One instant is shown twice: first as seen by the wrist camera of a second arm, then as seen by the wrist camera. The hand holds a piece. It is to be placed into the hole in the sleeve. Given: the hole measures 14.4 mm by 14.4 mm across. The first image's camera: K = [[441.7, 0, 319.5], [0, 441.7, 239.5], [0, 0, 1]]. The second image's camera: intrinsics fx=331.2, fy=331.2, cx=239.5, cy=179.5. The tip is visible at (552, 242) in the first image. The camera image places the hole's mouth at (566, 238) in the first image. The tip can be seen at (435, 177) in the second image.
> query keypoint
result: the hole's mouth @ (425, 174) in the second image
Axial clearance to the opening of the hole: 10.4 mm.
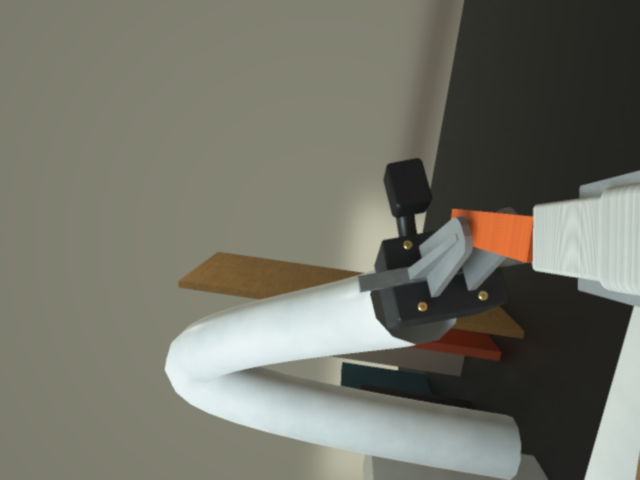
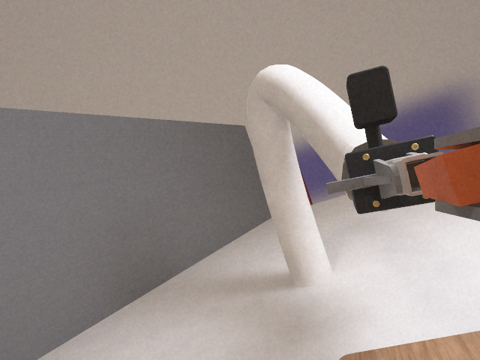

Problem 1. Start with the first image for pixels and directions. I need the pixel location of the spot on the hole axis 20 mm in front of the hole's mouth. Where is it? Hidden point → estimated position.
(531, 237)

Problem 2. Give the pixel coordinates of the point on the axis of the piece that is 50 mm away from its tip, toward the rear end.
(483, 228)

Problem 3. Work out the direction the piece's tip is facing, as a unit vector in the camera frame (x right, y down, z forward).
[0.04, 0.10, -0.99]

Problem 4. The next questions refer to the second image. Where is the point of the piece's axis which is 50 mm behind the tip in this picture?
(462, 174)

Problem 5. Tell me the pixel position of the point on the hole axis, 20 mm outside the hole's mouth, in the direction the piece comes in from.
(437, 174)

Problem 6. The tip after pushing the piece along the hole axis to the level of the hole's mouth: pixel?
(429, 177)

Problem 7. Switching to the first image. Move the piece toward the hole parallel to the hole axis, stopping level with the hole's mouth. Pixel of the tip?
(572, 242)

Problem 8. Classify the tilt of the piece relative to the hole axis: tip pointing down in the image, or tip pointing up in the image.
Down

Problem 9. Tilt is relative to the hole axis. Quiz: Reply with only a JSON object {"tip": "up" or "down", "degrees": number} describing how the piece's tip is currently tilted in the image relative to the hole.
{"tip": "down", "degrees": 5}

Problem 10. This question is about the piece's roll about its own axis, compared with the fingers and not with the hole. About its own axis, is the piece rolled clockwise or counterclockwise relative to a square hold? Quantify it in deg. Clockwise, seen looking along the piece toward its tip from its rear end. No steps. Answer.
Counterclockwise, 16°

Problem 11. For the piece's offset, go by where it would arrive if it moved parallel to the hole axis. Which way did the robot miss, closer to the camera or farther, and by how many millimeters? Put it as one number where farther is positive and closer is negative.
+1.7 mm

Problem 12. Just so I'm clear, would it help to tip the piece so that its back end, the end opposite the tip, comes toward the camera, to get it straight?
No

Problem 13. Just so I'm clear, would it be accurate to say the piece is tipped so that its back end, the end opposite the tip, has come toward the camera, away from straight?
Yes

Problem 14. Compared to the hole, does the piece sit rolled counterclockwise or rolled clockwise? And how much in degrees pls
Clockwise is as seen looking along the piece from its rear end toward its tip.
Counterclockwise, 5°

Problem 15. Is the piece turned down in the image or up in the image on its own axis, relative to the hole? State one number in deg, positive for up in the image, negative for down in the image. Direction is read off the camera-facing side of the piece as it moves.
5

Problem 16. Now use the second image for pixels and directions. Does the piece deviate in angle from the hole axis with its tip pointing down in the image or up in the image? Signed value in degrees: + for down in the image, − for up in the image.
1

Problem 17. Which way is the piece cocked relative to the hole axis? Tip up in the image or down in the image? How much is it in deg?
Down, 1°
